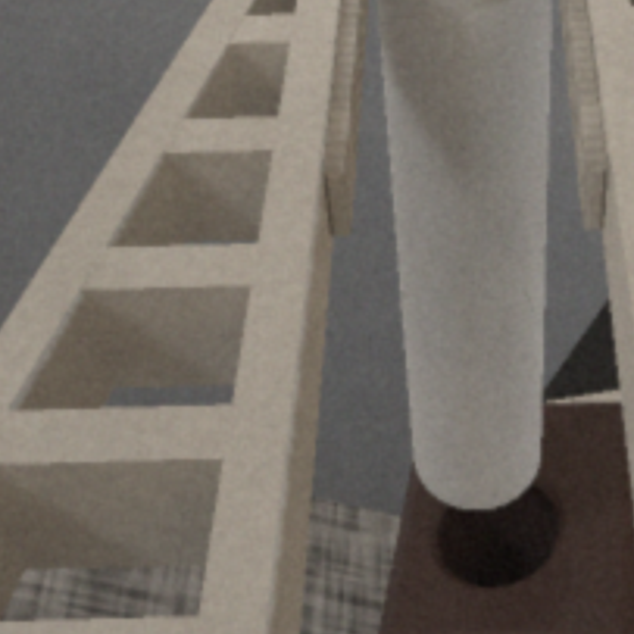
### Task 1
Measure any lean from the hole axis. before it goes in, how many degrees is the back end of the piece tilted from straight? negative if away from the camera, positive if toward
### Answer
+9°
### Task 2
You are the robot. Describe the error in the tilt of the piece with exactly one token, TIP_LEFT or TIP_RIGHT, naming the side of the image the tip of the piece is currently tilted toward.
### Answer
TIP_LEFT
